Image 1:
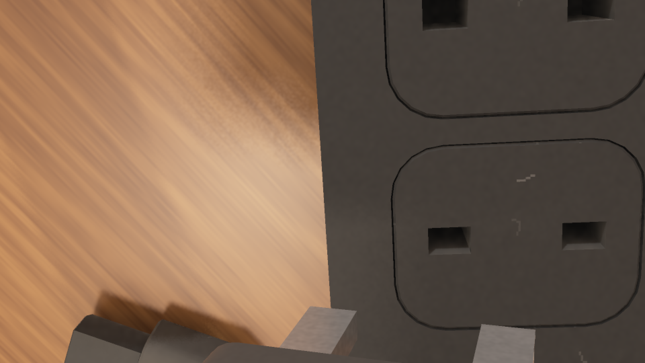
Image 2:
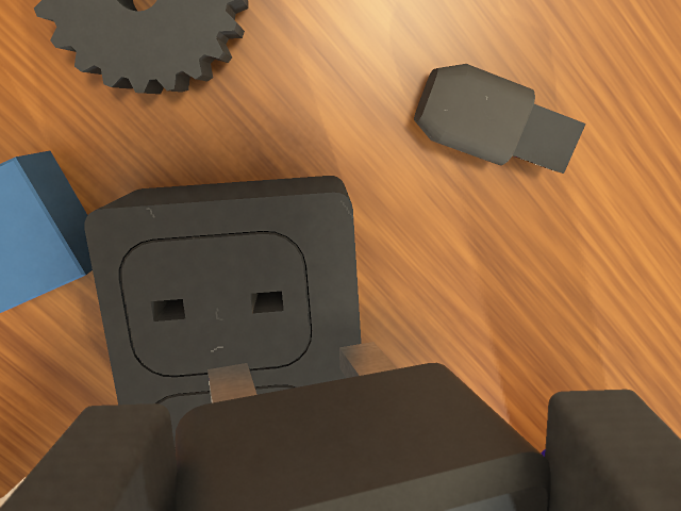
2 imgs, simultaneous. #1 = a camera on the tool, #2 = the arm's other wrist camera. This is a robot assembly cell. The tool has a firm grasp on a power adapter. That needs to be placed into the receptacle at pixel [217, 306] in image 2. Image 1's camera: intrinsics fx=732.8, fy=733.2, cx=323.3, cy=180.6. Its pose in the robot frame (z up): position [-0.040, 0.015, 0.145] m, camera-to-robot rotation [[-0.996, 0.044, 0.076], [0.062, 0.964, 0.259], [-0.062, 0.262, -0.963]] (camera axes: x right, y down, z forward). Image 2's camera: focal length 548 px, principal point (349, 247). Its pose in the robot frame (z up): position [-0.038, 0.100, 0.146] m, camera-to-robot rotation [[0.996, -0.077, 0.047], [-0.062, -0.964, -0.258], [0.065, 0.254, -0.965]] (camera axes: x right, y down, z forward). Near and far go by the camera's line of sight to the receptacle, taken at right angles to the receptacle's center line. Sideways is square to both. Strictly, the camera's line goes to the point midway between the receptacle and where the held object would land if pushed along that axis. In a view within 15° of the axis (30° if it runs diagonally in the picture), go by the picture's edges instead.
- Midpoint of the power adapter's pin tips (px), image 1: (418, 330)
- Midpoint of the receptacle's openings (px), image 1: (516, 238)
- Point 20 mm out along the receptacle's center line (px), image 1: (543, 286)
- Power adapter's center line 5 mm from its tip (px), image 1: (410, 348)
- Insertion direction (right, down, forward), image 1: [0.06, -0.26, 0.96]
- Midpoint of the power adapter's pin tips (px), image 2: (294, 364)
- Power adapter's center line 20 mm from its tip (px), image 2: (325, 427)
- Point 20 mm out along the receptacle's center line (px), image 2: (200, 344)
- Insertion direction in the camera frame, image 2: [-0.07, -0.25, 0.97]
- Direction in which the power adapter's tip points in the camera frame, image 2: [-0.30, -0.23, 0.93]
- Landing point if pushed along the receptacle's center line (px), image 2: (298, 299)
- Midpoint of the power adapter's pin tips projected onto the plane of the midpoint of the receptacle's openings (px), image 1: (406, 242)
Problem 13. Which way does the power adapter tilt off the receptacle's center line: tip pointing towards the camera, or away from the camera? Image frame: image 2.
Away
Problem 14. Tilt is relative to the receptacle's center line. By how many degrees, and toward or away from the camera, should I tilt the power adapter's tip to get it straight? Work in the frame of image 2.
5 degrees, toward the camera.
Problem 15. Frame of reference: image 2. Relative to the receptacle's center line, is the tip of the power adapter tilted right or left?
Left
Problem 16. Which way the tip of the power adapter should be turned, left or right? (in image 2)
It should be turned to the right.
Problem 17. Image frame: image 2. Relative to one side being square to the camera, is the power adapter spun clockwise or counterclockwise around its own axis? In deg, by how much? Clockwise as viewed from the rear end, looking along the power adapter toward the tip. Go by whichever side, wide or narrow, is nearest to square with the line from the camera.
20° clockwise
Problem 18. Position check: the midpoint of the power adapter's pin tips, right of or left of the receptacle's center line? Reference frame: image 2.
Right
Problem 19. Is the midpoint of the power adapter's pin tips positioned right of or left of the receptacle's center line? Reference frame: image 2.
Right
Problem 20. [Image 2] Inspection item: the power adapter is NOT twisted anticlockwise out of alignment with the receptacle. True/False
True
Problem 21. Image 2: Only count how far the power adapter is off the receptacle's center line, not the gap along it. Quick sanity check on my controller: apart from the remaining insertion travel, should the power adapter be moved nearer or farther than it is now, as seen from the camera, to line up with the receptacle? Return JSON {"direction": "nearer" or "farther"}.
{"direction": "farther"}
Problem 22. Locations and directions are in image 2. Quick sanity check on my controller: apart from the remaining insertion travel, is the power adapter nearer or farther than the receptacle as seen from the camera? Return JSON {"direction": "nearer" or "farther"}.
{"direction": "nearer"}
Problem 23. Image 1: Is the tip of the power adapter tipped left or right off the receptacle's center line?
Right
